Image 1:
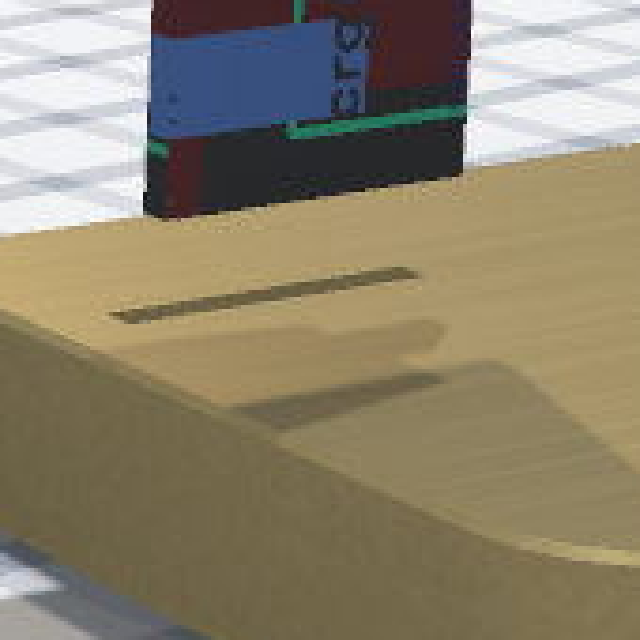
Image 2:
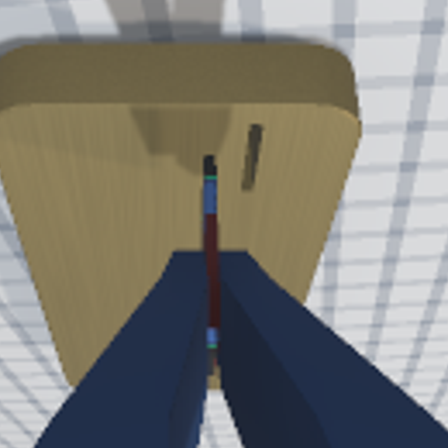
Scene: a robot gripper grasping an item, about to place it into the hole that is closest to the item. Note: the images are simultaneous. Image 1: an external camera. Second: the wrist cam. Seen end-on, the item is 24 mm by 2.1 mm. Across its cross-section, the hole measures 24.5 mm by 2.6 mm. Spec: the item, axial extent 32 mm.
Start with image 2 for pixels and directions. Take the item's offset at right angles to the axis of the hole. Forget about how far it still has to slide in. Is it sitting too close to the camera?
Yes

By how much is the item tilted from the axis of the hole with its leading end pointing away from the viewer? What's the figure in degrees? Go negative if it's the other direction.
0

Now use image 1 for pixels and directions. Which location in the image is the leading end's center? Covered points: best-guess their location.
(306, 195)

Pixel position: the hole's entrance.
(268, 294)

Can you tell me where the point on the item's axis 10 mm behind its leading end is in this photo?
(313, 40)

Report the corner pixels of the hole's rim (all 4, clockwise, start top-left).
(105, 313), (399, 266), (425, 276), (130, 324)

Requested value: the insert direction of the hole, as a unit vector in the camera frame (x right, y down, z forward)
[-0.01, 0.98, 0.20]

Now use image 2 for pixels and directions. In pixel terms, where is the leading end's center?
(208, 189)

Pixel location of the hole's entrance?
(251, 160)

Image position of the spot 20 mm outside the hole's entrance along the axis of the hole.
(256, 252)

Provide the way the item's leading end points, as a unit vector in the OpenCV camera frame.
[0.00, -0.89, 0.45]

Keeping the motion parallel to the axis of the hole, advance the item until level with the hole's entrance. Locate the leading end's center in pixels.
(206, 146)

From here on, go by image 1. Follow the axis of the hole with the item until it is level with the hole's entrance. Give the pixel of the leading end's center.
(298, 339)

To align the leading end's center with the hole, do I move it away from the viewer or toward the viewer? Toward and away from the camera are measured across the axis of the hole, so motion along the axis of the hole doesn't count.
Away

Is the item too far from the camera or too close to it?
Too close to the camera, by 9.8 mm.
